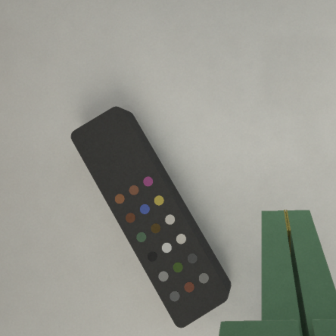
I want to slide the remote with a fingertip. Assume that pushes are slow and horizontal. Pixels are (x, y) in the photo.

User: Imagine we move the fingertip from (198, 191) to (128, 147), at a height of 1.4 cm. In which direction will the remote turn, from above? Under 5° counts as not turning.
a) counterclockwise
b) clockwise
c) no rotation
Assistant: a
